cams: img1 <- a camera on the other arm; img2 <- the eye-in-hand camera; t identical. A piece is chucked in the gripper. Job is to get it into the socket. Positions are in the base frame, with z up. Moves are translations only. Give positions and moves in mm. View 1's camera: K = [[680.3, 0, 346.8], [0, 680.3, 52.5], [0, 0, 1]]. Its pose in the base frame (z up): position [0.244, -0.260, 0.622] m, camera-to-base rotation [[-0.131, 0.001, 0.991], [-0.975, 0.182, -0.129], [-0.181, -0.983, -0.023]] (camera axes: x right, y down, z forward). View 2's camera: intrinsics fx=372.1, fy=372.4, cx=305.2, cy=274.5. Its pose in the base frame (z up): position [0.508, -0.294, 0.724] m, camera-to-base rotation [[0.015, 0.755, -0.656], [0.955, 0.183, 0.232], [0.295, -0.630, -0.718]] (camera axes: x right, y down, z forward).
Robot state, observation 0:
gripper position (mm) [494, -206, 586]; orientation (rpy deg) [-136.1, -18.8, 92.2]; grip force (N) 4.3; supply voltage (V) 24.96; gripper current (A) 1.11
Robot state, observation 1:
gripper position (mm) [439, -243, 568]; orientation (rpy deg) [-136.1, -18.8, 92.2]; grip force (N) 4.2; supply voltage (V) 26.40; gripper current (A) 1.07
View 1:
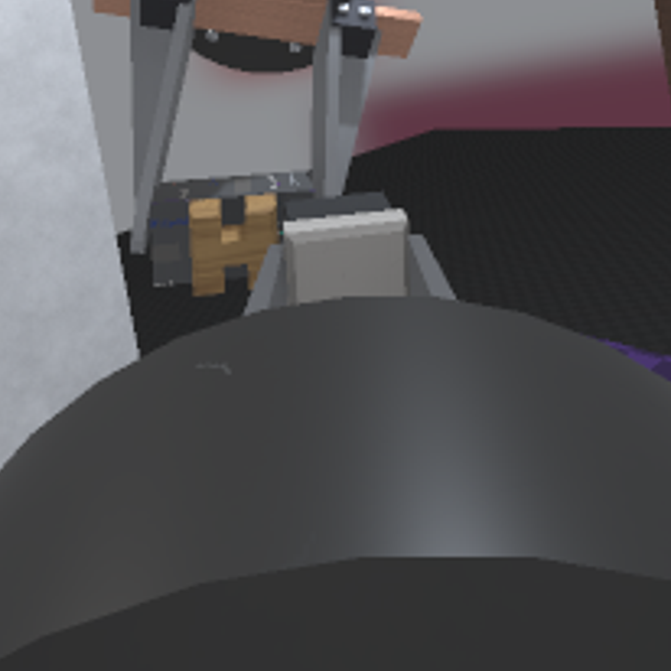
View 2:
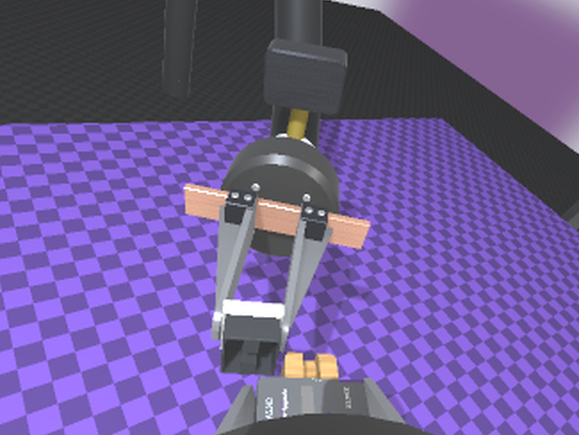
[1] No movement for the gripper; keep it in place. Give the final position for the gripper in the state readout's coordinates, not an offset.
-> [439, -243, 568]
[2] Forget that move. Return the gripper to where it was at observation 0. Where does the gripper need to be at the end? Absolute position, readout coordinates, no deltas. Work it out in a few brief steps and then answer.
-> Now at [439, -243, 568]
Move by [55, 37, 18]
x: 439 + 55 = 494
y: -243 + 37 = -206
z: 568 + 18 = 586
Answer: [494, -206, 586]
